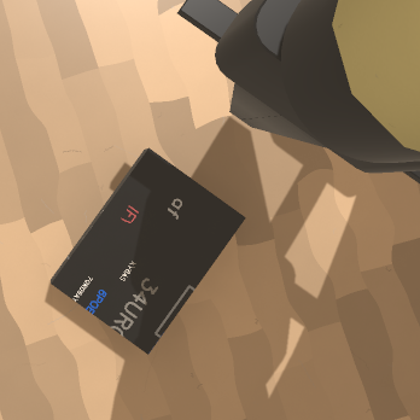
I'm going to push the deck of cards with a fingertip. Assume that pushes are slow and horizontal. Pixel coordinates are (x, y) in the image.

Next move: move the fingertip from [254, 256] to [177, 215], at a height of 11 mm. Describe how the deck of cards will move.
It slides, and turns counterclockwise by about 30° (seen from above).

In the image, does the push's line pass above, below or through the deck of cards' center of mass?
Above it

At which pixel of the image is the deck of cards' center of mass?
[146, 249]

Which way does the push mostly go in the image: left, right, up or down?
left
